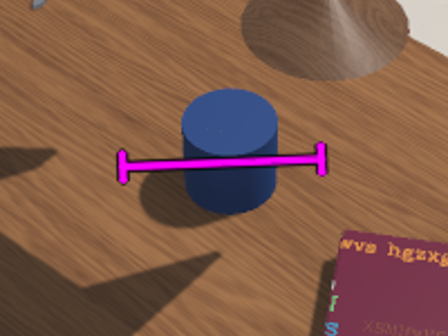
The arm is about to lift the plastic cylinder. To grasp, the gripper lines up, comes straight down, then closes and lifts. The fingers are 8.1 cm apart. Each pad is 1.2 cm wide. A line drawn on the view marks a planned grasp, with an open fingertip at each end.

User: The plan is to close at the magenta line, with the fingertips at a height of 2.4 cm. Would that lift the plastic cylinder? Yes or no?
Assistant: Yes
